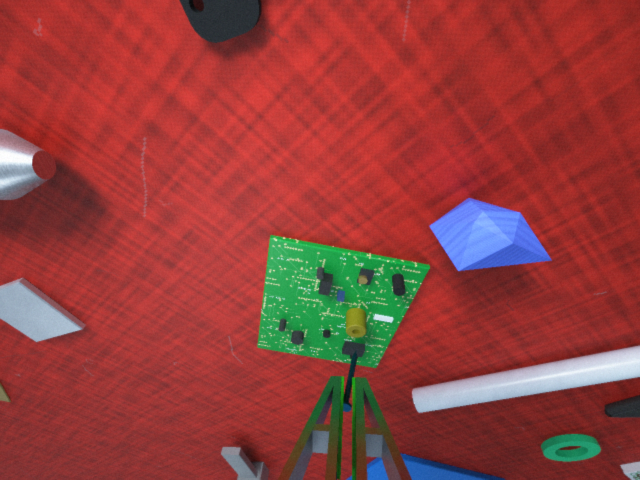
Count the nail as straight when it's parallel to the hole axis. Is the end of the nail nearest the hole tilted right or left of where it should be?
right

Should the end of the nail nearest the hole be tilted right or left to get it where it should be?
left

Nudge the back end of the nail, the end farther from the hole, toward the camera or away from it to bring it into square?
Away from it
